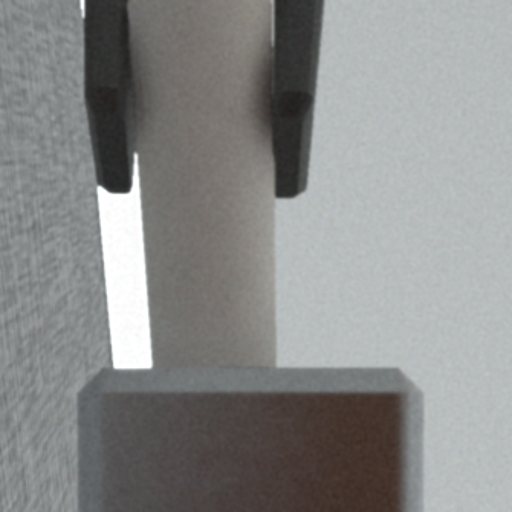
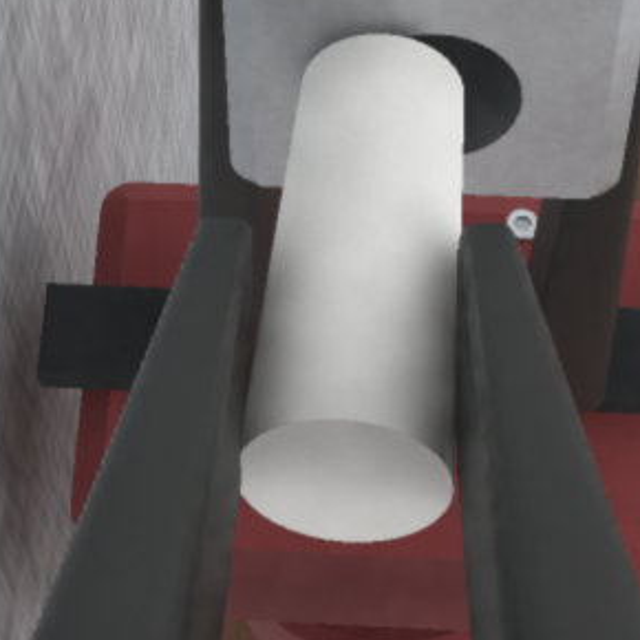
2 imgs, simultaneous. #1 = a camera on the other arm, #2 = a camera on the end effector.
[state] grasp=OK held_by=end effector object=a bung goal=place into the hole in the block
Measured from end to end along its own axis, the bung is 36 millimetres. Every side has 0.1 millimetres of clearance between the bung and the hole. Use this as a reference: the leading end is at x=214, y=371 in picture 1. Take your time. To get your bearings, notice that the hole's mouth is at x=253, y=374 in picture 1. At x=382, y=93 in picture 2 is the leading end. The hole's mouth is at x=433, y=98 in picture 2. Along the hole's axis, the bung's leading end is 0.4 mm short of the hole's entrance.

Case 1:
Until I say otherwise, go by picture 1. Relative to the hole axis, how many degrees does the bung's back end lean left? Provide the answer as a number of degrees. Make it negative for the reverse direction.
2.3
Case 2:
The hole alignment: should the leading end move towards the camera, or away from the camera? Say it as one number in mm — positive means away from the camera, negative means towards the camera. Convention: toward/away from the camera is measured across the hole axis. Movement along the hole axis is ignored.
-1
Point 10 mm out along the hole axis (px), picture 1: x=253, y=273
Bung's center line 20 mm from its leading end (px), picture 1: x=205, y=168
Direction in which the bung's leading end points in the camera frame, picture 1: [0.04, 1.00, 0.07]
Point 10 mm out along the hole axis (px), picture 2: x=431, y=194
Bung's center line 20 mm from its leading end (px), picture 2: x=362, y=294
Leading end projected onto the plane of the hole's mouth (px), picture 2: x=382, y=89
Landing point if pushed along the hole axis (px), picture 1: x=214, y=375
